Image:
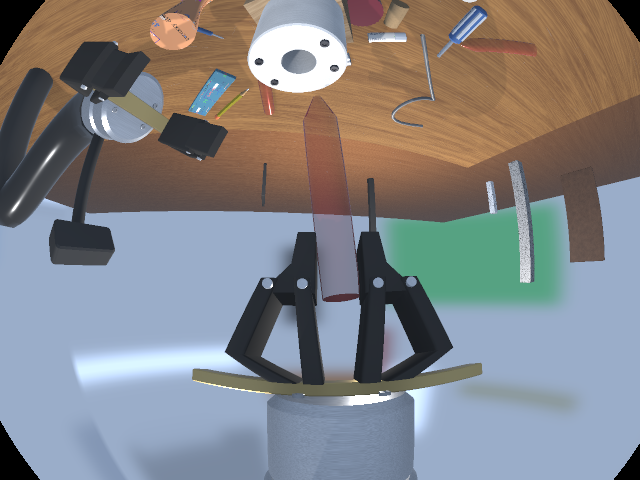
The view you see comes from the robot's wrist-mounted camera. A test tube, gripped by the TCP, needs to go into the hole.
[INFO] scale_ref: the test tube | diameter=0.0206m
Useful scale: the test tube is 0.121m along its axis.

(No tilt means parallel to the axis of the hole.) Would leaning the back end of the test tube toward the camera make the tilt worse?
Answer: No
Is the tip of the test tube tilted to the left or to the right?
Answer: The tip is tilted to the left.
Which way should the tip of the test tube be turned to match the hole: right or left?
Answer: Right
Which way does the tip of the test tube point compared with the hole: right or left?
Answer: Left
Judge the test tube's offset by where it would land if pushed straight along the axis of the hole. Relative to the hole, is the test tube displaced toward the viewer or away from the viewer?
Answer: Away from the viewer
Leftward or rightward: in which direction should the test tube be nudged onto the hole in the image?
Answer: Leftward
